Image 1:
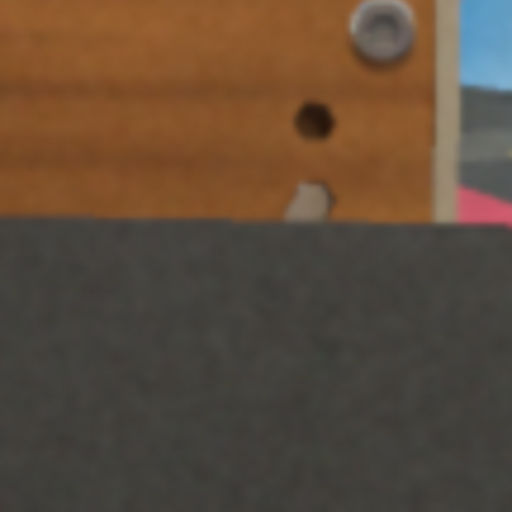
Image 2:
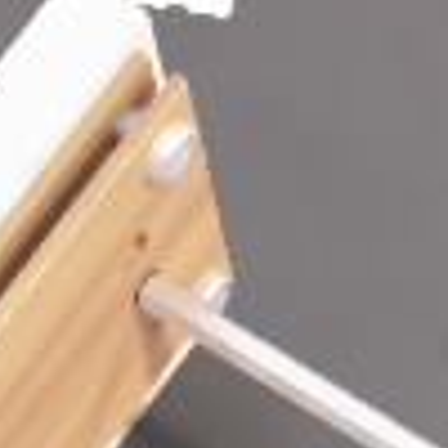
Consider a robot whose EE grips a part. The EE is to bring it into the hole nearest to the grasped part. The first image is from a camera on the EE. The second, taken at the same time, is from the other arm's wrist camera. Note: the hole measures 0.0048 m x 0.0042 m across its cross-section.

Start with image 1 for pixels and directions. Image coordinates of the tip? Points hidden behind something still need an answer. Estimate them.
[311, 199]

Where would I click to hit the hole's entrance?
[313, 201]

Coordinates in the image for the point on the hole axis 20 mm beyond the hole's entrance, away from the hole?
[304, 235]

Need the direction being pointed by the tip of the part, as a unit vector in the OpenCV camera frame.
[0.00, -0.14, 0.99]

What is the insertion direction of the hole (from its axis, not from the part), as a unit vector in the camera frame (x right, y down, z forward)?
[0.00, -0.19, 0.98]

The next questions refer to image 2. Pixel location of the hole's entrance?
[146, 287]

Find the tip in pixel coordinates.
[146, 289]

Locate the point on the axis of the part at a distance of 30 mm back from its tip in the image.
[377, 431]

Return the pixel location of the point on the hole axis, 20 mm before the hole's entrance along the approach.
[300, 385]

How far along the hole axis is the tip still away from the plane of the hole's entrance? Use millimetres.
0.2 mm

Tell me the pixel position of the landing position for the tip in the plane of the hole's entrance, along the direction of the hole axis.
[144, 288]

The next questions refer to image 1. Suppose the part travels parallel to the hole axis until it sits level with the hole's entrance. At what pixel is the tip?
[311, 199]

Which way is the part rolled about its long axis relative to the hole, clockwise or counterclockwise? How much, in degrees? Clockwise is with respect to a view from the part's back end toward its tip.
Can't tell exactly from this view: probably between 27 degrees clockwise and 4 degrees counterclockwise. A closer look or another angle would help.

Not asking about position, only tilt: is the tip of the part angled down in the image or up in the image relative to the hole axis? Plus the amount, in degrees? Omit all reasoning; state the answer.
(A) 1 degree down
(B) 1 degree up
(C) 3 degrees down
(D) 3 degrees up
C

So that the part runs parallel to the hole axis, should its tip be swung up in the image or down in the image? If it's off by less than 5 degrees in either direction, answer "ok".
ok

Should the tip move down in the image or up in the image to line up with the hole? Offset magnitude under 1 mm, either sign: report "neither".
neither

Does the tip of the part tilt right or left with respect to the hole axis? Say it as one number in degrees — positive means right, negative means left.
0
